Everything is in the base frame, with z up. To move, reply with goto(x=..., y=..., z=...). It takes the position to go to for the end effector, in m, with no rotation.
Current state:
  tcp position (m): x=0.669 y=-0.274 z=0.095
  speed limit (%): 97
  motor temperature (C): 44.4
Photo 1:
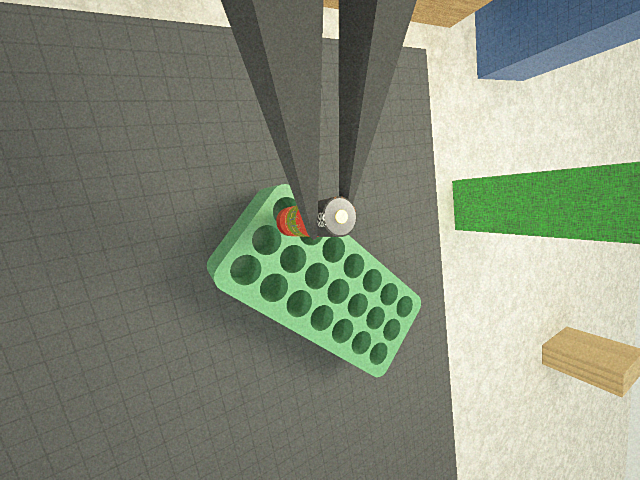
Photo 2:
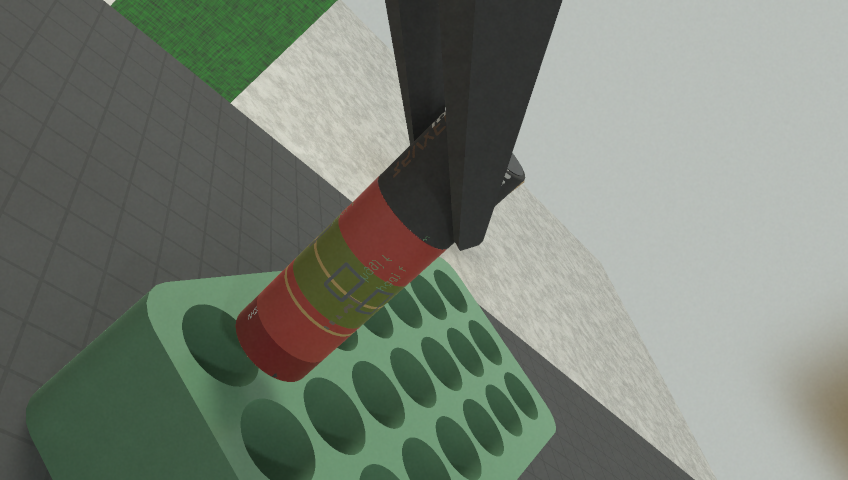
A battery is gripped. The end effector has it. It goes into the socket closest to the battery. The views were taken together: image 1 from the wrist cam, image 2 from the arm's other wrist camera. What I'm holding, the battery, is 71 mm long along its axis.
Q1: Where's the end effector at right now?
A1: x=0.669 y=-0.274 z=0.095
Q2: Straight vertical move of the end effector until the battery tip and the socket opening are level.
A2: goto(x=0.669, y=-0.274, z=0.085)
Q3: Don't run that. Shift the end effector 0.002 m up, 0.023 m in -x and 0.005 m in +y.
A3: goto(x=0.646, y=-0.269, z=0.097)
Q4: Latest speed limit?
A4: 97%
